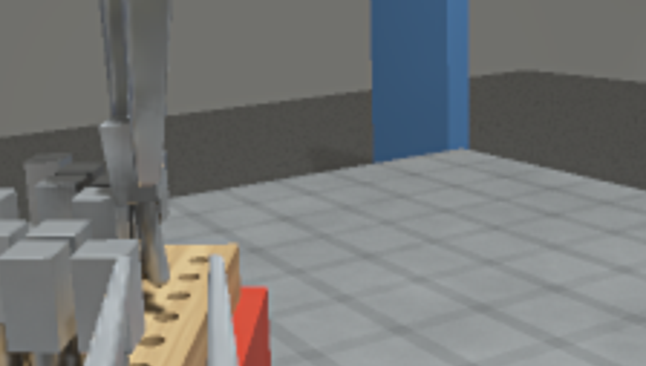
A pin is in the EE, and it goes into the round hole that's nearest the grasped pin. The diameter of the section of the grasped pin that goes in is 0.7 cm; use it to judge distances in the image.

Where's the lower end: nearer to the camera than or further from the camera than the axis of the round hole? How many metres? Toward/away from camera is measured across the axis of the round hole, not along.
Can't tell exactly from this view: probably between 0.001 m nearer and 0.009 m further. I'd look again from closer, or from another side.
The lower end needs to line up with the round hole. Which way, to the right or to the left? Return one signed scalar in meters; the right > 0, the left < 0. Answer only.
0.001
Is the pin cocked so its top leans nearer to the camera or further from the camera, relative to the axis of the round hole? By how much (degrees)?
3° nearer
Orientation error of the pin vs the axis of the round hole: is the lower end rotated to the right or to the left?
right
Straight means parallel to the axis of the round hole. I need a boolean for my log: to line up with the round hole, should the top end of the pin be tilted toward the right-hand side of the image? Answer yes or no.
yes
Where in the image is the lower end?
[161, 286]
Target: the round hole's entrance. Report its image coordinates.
[166, 317]
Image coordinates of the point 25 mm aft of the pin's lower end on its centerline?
[145, 208]
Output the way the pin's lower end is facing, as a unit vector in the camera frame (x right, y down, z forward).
[0.17, 0.95, 0.25]
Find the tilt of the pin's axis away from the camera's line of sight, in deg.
68
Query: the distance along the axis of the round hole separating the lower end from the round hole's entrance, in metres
0.009
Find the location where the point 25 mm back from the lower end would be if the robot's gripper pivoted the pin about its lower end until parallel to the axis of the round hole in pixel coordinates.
[155, 205]
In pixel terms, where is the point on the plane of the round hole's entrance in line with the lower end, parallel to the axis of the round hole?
[163, 314]
